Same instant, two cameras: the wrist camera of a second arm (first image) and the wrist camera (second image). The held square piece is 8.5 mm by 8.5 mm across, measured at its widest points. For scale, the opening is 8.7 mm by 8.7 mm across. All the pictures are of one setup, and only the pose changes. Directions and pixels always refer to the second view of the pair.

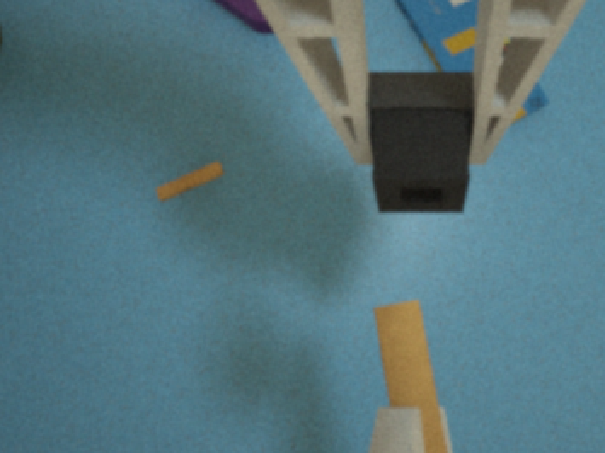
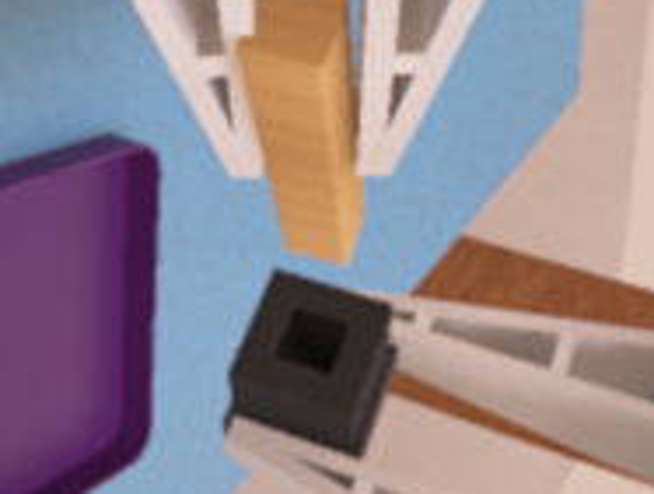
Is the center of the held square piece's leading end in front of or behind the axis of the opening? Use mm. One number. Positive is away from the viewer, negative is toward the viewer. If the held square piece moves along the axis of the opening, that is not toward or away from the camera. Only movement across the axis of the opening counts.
4.0
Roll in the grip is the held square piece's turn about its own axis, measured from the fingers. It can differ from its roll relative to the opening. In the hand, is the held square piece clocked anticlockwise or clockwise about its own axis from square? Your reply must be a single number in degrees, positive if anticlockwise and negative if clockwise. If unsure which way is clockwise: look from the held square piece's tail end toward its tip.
-18
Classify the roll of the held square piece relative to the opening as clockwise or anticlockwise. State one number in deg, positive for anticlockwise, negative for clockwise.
2
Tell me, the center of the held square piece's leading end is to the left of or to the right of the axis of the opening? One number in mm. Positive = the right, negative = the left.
1.8
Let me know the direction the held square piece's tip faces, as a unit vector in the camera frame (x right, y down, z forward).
[0.07, 0.44, 0.89]

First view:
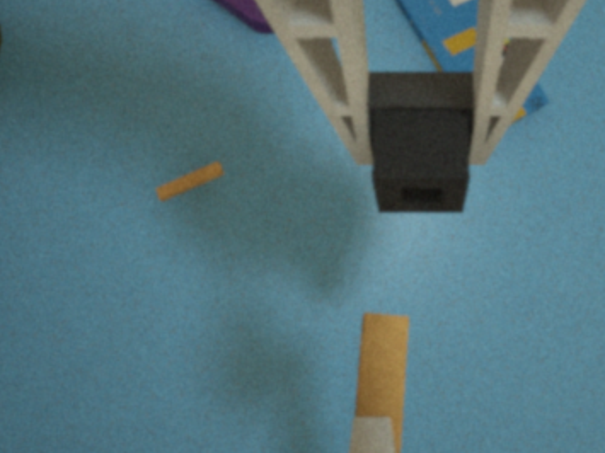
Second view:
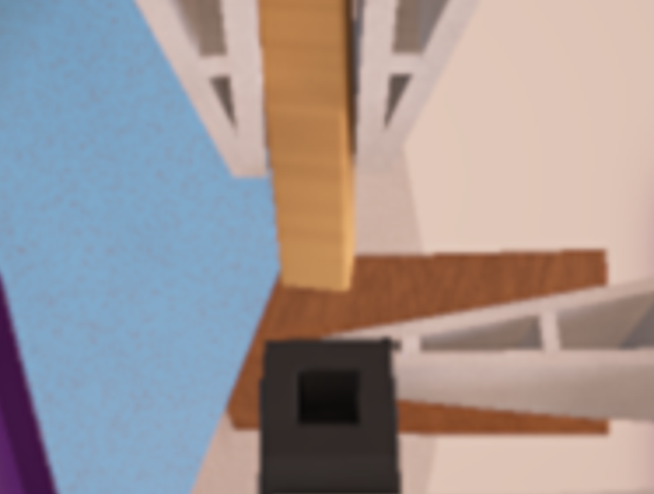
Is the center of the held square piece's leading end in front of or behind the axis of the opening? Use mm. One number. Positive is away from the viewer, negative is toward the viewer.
6.9
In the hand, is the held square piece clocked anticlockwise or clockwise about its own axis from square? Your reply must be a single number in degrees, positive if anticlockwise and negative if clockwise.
-9
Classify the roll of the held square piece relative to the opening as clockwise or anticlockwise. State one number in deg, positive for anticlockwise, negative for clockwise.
-9
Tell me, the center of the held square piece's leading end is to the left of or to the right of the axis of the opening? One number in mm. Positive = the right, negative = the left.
-1.1
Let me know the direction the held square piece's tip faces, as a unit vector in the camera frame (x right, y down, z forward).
[0.03, 0.65, 0.76]

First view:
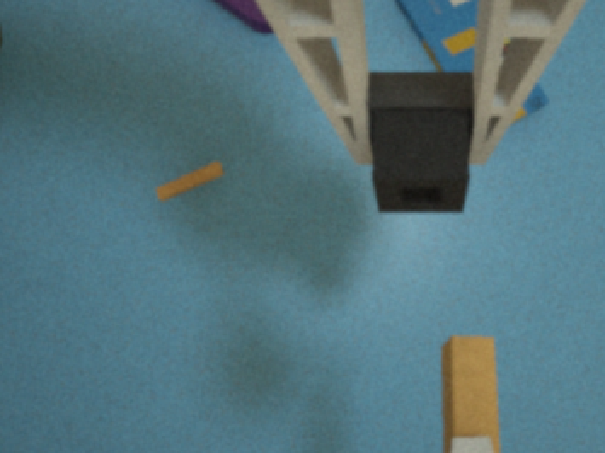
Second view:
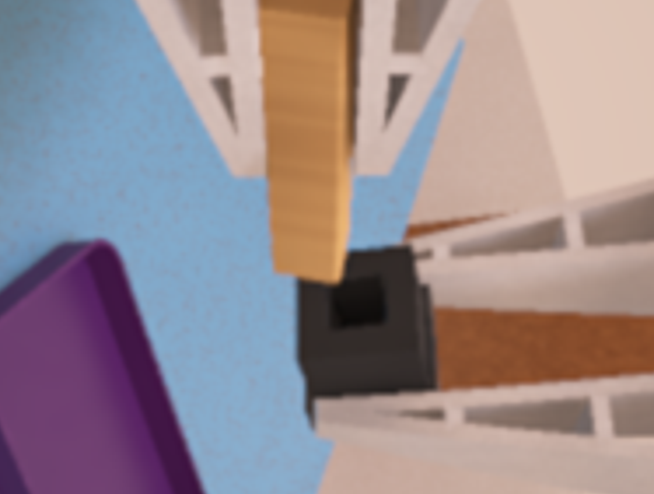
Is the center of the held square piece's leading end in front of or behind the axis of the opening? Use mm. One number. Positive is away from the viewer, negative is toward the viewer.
-8.2
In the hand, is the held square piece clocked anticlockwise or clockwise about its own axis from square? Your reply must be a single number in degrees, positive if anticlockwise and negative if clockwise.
-11
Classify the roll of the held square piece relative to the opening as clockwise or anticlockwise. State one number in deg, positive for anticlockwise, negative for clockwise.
-11
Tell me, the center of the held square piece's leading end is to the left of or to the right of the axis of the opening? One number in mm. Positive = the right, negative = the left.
-3.7
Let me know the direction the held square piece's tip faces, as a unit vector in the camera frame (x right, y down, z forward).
[0.00, 0.58, 0.81]

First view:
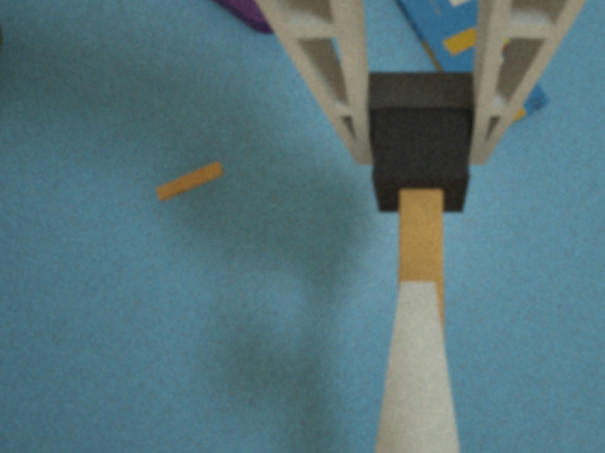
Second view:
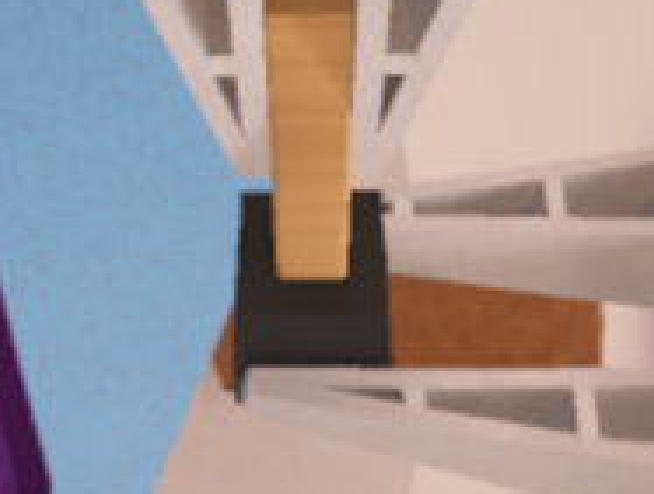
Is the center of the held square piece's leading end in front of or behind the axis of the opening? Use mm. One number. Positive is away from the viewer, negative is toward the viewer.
0.0
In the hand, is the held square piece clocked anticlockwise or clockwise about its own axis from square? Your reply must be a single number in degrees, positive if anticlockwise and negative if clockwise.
0
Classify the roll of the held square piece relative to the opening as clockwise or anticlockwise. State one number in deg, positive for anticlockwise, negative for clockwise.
0
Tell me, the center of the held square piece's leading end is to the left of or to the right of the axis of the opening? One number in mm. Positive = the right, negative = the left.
0.0
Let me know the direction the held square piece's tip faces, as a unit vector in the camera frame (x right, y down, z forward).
[0.00, 0.58, 0.81]

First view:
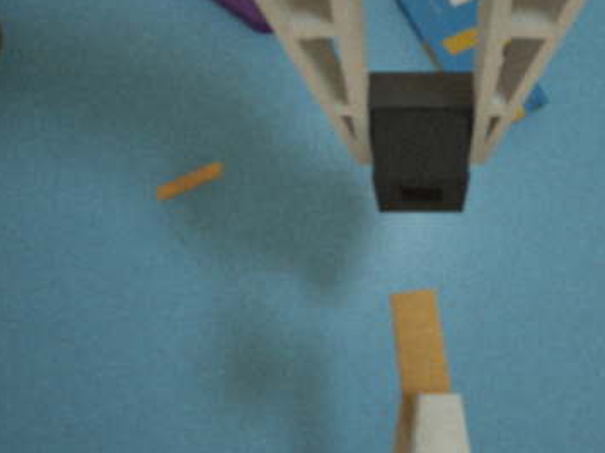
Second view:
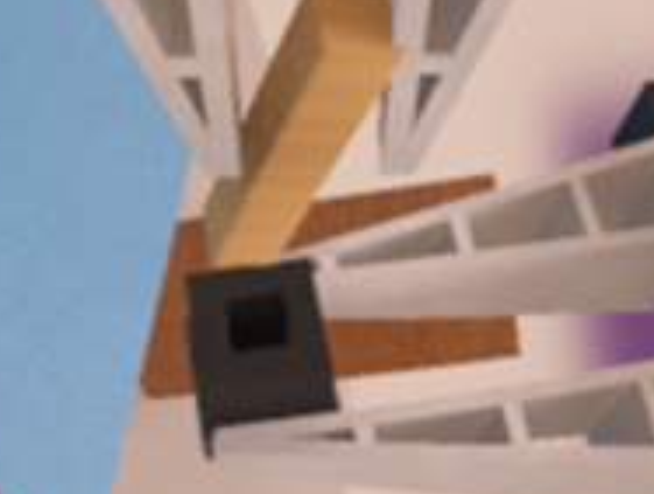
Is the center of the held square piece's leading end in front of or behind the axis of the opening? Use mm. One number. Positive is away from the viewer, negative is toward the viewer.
1.4
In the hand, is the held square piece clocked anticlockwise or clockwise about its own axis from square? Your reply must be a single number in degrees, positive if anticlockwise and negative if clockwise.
10
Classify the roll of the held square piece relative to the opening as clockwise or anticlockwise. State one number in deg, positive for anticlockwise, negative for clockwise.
1
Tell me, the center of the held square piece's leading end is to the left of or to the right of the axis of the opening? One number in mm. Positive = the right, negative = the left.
-1.2
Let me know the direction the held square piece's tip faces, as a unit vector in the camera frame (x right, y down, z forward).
[-0.30, 0.48, 0.83]
